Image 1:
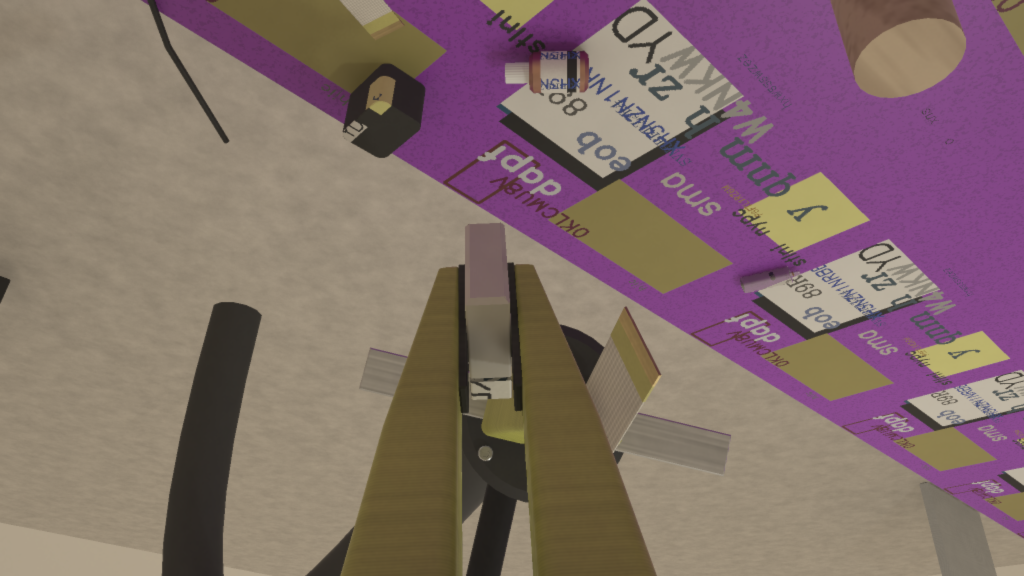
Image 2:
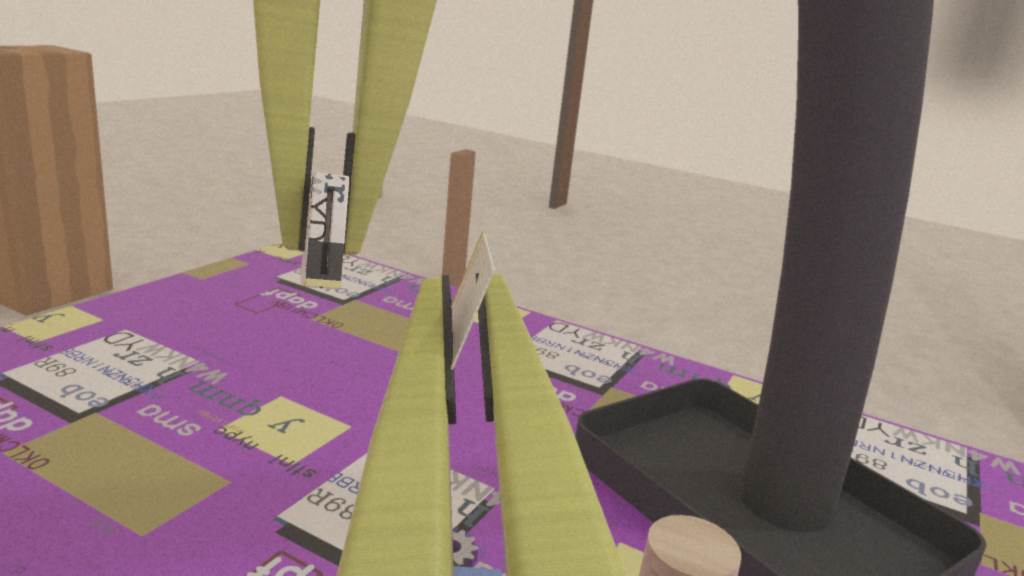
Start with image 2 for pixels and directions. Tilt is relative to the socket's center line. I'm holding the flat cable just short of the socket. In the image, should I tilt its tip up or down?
Down
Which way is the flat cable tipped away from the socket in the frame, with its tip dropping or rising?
rising
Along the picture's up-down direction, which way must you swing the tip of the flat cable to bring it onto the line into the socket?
Downward
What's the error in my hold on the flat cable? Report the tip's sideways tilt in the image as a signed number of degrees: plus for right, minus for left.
14°
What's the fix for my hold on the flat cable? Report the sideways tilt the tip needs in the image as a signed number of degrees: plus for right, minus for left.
-14°
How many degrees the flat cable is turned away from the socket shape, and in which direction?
16° clockwise
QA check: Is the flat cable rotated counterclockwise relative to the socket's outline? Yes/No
No
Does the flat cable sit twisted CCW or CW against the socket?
It sits twisted 16° CW.
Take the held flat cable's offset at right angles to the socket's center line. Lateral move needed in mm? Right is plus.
-31.6 mm
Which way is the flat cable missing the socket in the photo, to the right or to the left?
It's missing it to the right.
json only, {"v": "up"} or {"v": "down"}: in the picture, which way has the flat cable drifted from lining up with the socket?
{"v": "down"}
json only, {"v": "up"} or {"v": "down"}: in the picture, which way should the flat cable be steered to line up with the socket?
{"v": "up"}
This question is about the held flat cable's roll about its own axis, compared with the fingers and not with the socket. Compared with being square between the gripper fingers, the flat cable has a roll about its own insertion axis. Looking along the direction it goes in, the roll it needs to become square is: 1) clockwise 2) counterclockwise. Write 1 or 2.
2
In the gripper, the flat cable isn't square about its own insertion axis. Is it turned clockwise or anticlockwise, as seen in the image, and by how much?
clockwise, 26°
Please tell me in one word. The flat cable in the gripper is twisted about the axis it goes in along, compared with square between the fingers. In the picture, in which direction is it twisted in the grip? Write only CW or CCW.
CW
